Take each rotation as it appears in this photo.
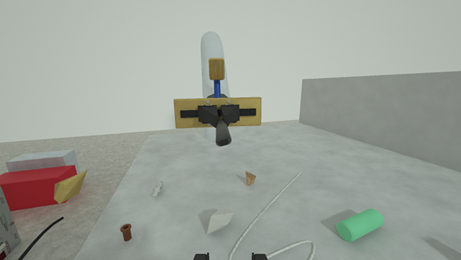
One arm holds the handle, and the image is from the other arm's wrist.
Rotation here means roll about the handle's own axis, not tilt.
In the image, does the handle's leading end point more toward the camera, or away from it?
toward

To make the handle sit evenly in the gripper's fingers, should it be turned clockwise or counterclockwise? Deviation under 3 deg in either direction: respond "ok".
clockwise
